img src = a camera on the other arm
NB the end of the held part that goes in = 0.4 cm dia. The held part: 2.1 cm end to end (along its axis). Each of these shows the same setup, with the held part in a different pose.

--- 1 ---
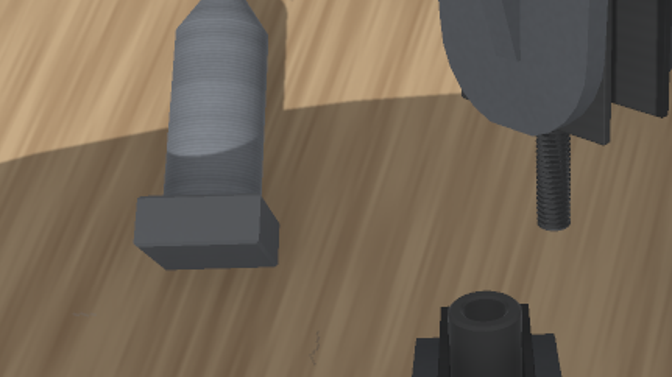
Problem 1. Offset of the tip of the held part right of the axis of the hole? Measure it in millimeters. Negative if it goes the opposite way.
8.2

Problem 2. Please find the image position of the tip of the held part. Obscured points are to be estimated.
(553, 223)

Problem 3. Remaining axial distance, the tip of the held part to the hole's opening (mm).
10.2 mm

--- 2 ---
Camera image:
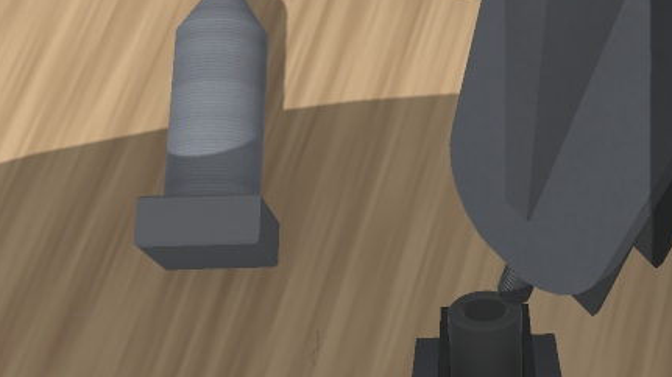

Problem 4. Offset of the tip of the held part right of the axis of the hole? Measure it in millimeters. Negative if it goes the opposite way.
3.4

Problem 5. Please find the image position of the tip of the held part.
(513, 290)

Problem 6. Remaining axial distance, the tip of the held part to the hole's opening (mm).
4.5 mm

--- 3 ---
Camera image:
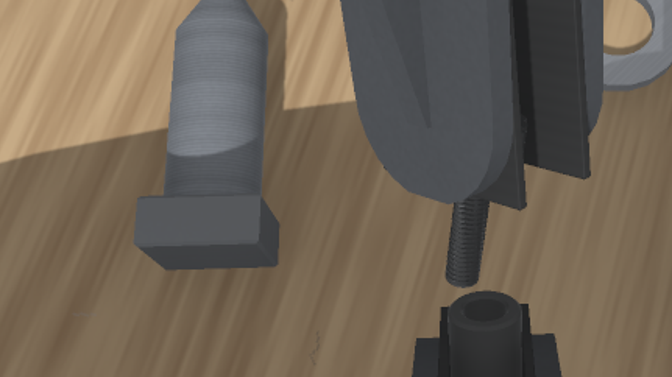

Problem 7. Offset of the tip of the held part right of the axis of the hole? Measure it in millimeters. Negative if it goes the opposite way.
-2.5

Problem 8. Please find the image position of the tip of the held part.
(461, 278)

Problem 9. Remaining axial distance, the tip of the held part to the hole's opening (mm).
5.2 mm

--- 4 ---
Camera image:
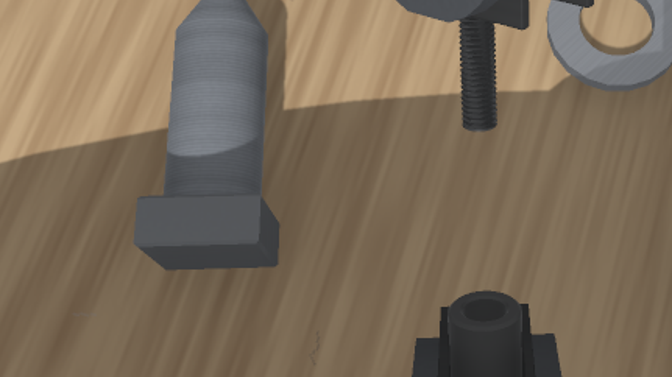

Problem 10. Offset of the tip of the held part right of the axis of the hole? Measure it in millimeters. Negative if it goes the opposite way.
0.0

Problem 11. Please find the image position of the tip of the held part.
(479, 125)

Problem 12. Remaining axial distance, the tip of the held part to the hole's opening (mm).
23.1 mm

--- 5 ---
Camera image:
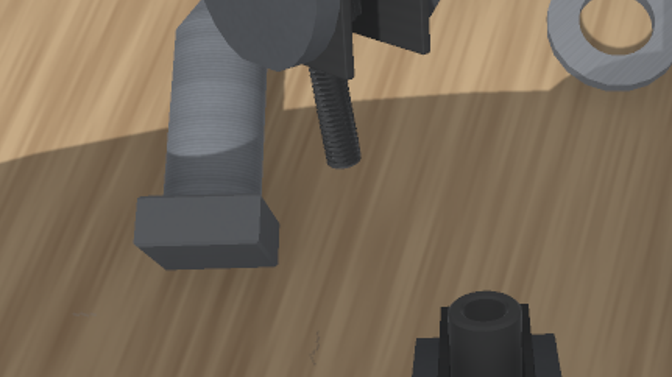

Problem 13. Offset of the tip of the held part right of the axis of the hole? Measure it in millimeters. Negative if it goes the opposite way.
-15.2

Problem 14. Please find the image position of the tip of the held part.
(344, 160)

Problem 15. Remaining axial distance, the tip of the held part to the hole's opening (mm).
19.0 mm

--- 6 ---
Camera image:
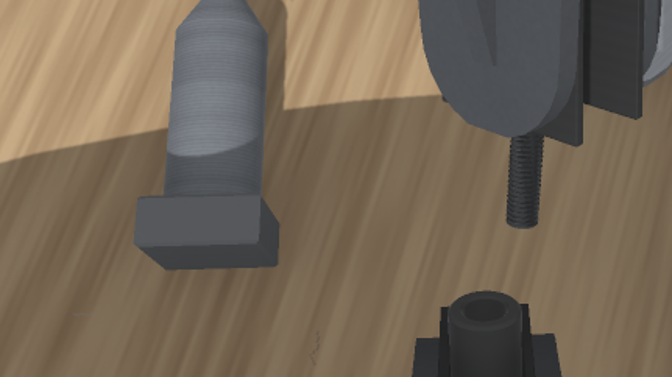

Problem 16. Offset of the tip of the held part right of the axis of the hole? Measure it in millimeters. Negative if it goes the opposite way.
4.6

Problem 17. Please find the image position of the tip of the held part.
(521, 222)

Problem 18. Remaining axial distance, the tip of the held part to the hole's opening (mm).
8.2 mm

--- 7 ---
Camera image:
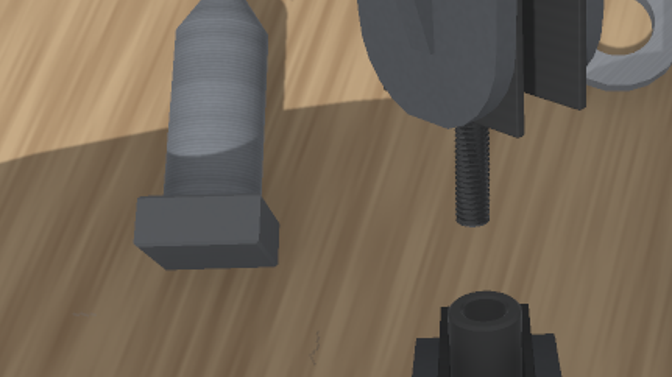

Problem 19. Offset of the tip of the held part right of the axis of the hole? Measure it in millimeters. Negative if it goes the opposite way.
-1.1

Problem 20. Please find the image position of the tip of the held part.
(472, 220)

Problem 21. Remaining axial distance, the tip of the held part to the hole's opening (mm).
11.2 mm

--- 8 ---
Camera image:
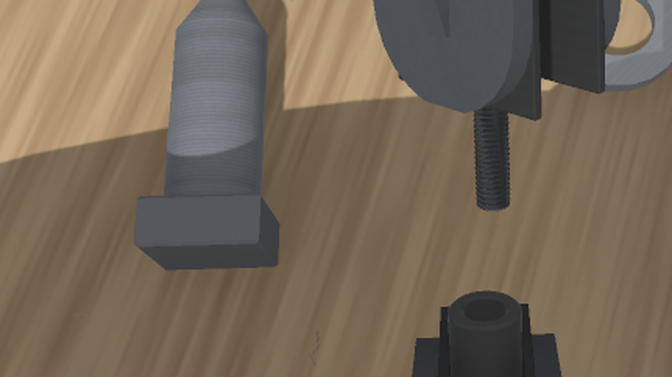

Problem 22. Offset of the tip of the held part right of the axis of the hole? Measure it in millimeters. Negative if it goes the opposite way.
1.3

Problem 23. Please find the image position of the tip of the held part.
(493, 204)

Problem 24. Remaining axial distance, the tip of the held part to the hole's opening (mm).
12.9 mm
